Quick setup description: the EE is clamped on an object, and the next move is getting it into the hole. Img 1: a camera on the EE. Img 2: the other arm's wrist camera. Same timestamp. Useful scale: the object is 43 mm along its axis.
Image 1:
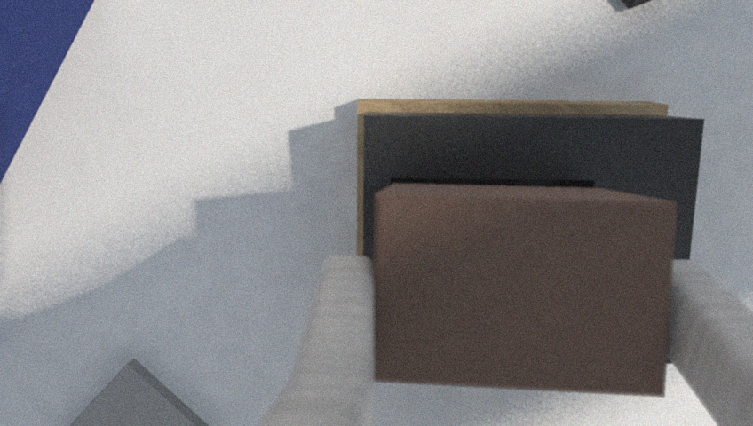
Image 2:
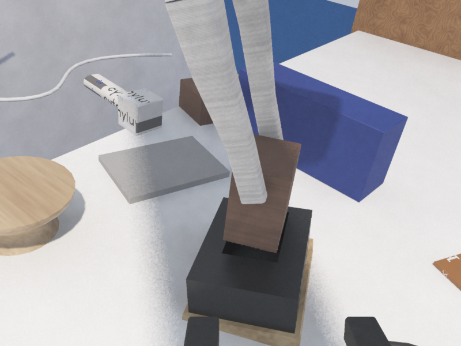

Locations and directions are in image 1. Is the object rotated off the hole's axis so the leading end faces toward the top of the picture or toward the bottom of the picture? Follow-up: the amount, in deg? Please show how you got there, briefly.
Leading end at (492, 251)
30 mm back along its center line: (508, 278)
If it were straight, that would be at (522, 297)
The difference has a component of 18.2 px toward the top of the picture
At about 5.97 px/mm, that's 18.2 / 5.97 = 3.0 mm
Its tail end leans asin(3.0 / 30) = 6° that way, so its leading end points toward the bottom of the picture
Answer: 6 degrees down

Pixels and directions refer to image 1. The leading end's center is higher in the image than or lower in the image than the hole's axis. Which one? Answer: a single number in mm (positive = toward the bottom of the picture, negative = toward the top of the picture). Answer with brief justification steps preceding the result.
Leading end at (492, 251), hole at (489, 245)
Gap along the axis ≈ 4.6 mm
Pushed straight in, it lands at (489, 246)
Its miss has a component of 1.0 px toward the bottom of the picture
Scale that way ≈ 4.54 px/mm
Offset = 1.0 / 4.54 = 0.2 mm
Answer: 0.2

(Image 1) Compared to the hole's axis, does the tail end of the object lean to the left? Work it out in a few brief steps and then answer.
Leading end at (492, 251)
30 mm back along its center line: (508, 278)
If it were straight, that would be at (522, 297)
The difference has a component of 14.4 px to the left
At about 6.24 px/mm, that's 14.4 / 6.24 = 2.3 mm
Its tail end leans asin(2.3 / 30) = 4° that way, so its leading end points to the right
Answer: Yes
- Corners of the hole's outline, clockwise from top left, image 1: (390, 177), (594, 180), (584, 311), (388, 308)
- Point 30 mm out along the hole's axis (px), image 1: (517, 287)
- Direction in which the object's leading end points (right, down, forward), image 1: [0.09, -0.08, 0.99]
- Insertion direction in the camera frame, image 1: [0.02, -0.19, 0.98]
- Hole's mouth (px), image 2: (257, 231)
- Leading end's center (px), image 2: (257, 224)
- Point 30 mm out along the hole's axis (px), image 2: (259, 185)
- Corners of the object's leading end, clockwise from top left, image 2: (242, 200), (285, 211), (274, 252), (224, 240)
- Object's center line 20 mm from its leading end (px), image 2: (262, 193)
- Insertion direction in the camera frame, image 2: [0.00, 0.85, 0.53]
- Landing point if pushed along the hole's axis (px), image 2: (256, 231)
